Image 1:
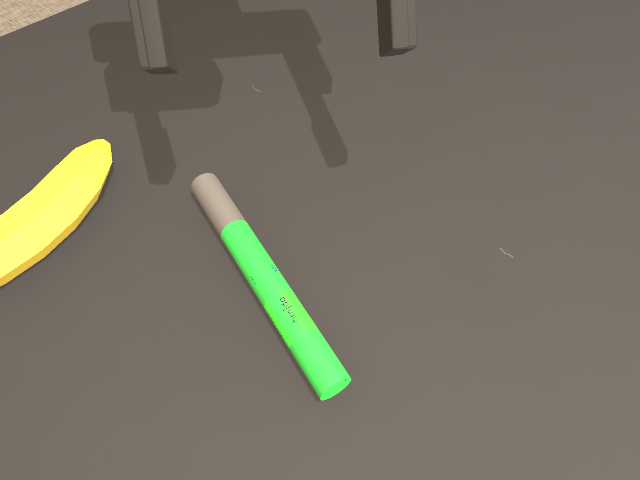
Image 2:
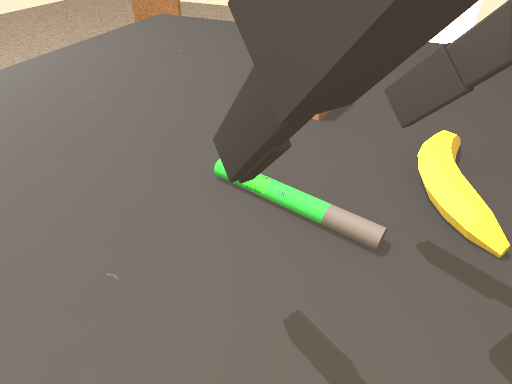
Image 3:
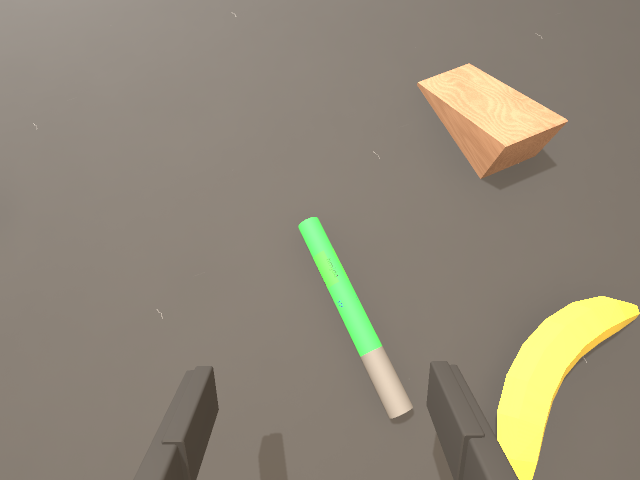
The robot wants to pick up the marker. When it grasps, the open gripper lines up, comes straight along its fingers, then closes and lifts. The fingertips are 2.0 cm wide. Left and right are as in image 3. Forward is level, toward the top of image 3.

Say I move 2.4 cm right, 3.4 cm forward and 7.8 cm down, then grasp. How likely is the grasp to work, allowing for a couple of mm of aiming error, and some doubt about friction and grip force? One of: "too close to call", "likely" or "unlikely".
too close to call

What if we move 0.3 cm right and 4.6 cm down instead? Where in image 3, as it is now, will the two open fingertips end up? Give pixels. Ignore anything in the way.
(243, 387) and (410, 383)

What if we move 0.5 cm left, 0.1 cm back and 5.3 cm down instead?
(232, 388) and (394, 385)
